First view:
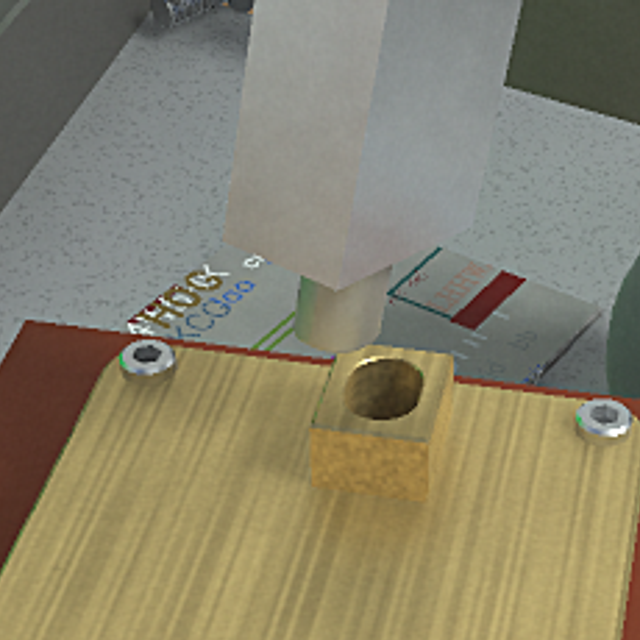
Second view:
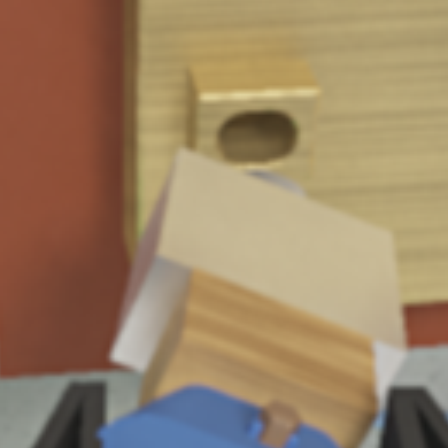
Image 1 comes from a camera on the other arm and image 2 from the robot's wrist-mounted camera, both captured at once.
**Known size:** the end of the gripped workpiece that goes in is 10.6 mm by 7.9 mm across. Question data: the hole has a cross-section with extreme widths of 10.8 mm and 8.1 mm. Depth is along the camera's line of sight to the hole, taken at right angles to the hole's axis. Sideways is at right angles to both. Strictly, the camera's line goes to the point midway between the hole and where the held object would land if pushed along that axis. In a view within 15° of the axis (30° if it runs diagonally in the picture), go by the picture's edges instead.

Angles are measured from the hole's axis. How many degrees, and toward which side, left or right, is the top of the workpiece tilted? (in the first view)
10.4 degrees, right

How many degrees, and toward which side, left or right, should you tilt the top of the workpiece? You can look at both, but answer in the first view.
10.4 degrees, left

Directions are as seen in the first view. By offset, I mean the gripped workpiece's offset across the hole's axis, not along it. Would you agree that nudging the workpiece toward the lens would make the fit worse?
No

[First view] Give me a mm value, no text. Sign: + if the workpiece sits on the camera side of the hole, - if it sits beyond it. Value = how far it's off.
-0.9

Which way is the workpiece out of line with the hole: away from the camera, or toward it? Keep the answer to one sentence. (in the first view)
It is out of line away from the camera.

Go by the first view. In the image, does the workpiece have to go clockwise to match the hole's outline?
No.

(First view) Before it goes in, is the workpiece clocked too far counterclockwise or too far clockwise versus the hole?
clockwise

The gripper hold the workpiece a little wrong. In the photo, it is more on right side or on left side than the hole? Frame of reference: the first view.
Left side

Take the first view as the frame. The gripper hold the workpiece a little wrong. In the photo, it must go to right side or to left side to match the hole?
Right side

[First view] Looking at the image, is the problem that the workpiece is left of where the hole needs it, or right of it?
It's left of it.

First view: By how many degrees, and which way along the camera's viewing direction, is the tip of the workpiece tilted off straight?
11.6° toward the camera

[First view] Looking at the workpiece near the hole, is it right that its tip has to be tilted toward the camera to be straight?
No
